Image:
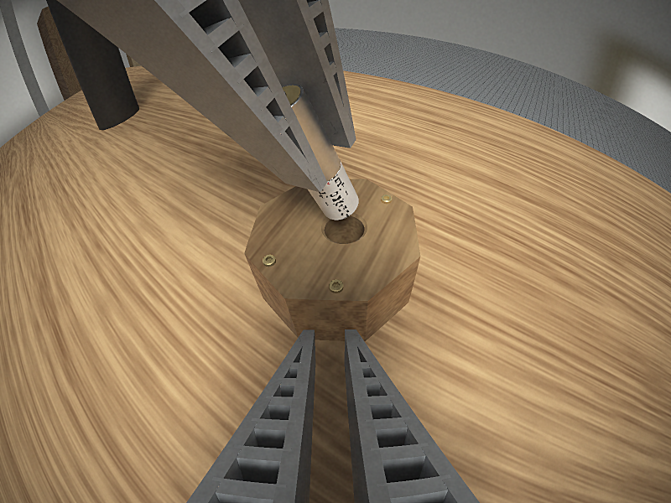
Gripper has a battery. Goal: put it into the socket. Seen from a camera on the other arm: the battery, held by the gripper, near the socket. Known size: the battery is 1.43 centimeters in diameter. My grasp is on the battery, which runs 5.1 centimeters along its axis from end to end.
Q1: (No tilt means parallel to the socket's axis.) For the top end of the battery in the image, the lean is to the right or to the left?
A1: left
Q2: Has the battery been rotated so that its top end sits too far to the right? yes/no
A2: no
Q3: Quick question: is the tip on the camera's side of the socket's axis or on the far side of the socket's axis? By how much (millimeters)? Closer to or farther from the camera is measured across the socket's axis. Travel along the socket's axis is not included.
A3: 4 mm to the far side
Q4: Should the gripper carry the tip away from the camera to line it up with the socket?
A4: No
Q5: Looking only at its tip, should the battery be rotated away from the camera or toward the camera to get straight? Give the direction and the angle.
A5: Toward the camera, 11°
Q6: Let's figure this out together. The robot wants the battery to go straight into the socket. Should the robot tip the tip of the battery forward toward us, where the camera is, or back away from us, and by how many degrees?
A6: Forward toward us, 11 degrees.
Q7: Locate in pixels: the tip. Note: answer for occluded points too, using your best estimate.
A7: (340, 204)
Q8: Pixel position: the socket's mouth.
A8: (344, 226)
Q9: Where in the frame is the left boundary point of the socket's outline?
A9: (324, 227)
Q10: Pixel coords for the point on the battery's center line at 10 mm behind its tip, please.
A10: (331, 188)
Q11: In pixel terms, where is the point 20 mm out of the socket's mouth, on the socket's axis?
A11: (342, 185)
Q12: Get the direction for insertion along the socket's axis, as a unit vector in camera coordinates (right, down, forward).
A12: [0.05, 0.66, 0.75]
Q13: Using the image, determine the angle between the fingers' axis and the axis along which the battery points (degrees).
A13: 0
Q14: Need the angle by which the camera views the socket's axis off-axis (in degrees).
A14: 46
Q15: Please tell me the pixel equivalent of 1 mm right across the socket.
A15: 2.6
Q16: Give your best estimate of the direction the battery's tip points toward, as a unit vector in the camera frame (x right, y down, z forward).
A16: [0.34, 0.46, 0.82]
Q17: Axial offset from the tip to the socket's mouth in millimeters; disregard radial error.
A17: 8 mm
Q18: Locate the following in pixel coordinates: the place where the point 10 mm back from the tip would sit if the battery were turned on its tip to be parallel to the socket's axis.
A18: (339, 183)
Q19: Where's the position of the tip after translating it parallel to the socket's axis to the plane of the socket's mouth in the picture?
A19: (341, 220)
